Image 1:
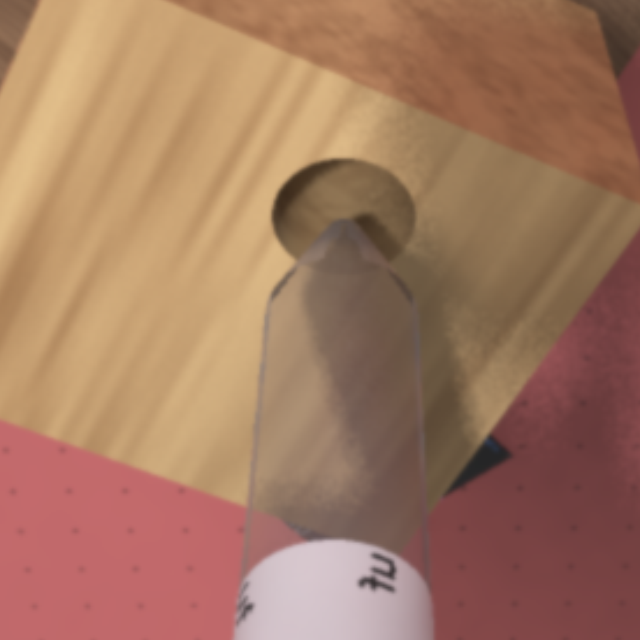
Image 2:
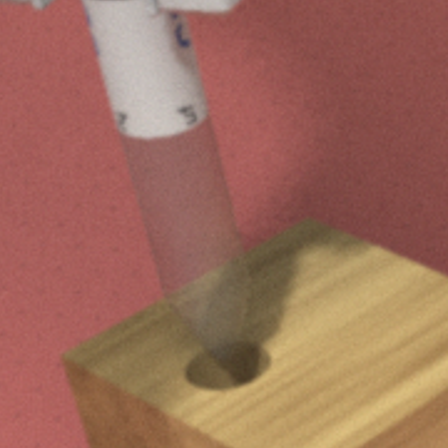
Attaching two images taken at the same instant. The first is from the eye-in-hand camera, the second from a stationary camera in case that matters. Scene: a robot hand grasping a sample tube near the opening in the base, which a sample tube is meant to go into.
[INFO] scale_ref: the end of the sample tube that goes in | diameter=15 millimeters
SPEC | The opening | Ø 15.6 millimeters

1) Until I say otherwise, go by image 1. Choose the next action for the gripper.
It's lined up and straight, so push it straight in.
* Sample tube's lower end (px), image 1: (343,233)
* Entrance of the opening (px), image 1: (343,217)
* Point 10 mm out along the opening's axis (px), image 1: (342,277)
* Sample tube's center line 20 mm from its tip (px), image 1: (340,364)
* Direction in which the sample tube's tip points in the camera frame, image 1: [0.01, -0.48, 0.88]
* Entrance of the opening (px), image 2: (228,366)
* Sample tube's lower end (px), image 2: (224,353)
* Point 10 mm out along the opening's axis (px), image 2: (216,319)
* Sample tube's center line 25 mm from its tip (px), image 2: (192,232)
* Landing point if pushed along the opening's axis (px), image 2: (227,366)
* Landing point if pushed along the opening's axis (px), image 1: (344,217)
